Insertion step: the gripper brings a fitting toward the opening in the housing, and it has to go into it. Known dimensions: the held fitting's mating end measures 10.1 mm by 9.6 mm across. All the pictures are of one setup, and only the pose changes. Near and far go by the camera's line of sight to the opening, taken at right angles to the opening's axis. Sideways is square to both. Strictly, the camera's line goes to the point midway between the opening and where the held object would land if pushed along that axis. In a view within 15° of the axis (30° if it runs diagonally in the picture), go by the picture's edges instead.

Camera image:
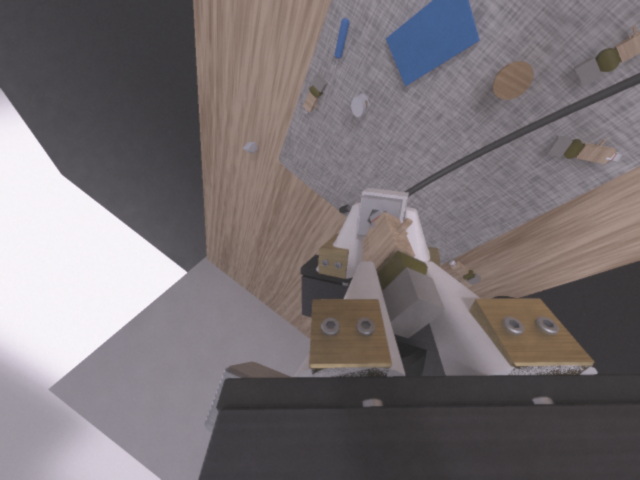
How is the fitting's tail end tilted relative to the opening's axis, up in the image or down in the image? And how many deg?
down, 20 deg
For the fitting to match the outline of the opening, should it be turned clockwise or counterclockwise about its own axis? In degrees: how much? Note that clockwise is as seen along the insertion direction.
counterclockwise, 28 deg
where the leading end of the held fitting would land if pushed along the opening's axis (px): (380, 217)
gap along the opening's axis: 0.0026 m

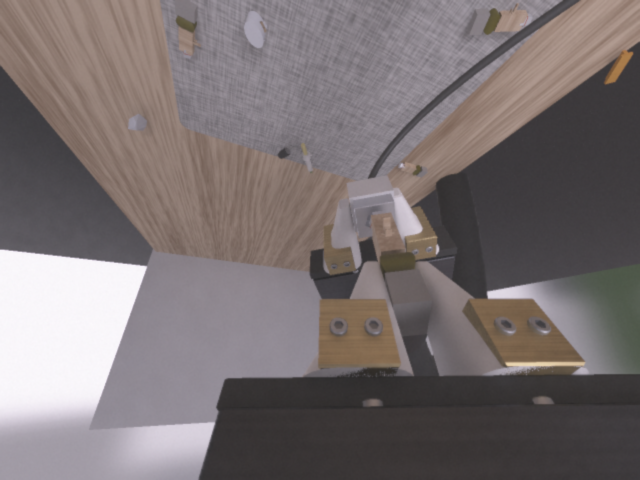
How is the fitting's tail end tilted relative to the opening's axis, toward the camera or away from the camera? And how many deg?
toward, 3 deg
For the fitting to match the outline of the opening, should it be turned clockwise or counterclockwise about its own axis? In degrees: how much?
counterclockwise, 2 deg
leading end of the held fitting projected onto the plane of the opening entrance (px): (377, 213)
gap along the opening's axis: 0.0039 m

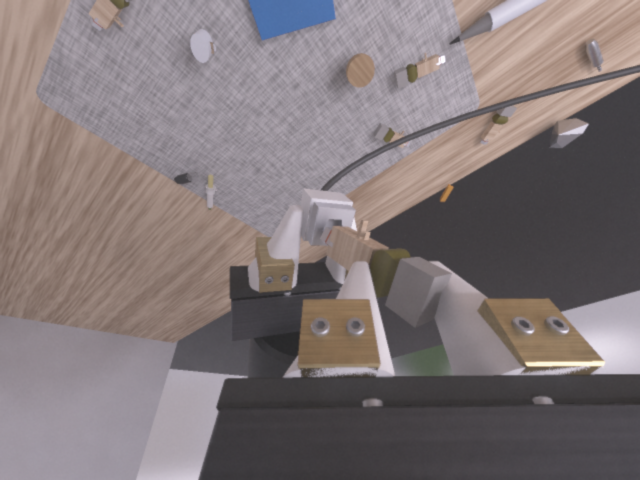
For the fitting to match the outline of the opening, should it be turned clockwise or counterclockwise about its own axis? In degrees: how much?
counterclockwise, 4 deg
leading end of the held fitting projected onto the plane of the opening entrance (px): (326, 232)
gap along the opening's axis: 0.0034 m

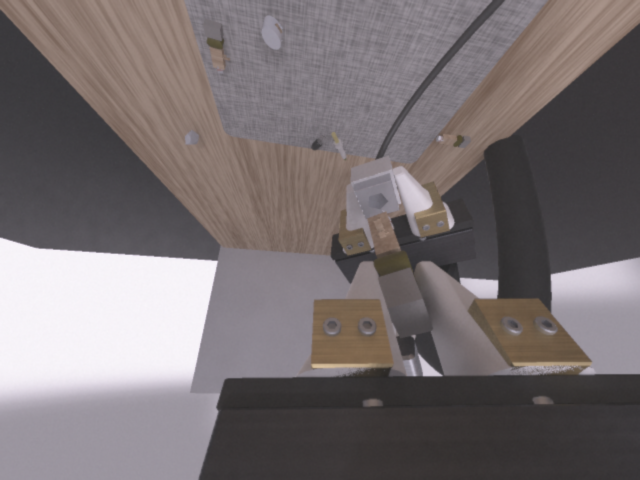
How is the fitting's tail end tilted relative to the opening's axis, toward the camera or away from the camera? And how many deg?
toward, 5 deg
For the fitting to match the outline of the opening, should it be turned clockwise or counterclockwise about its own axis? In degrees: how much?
clockwise, 2 deg
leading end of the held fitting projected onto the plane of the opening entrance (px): (376, 198)
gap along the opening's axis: 0.0163 m

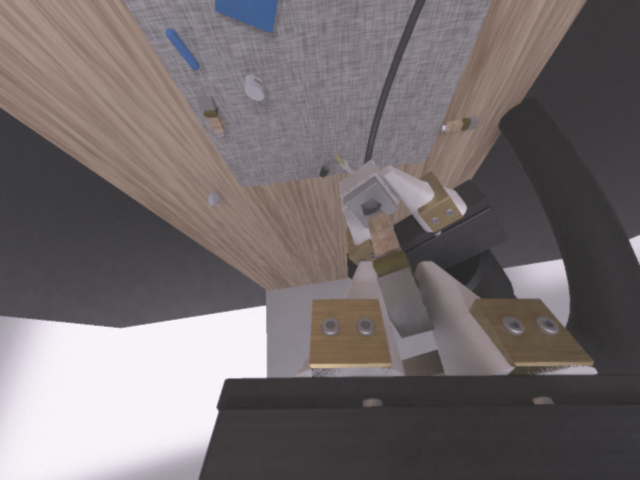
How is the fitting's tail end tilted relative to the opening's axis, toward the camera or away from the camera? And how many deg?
toward, 1 deg
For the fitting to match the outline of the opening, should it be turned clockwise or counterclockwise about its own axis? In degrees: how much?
counterclockwise, 12 deg
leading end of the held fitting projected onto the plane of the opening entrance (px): (376, 209)
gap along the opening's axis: 0.0077 m

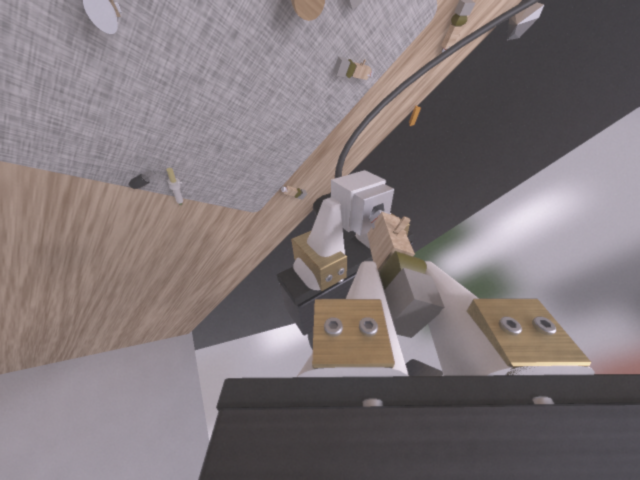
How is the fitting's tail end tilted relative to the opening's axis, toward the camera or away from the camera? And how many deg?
toward, 27 deg
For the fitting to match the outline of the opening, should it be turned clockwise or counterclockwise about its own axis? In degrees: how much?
counterclockwise, 22 deg
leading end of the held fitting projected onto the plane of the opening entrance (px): (375, 215)
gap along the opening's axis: 0.0030 m
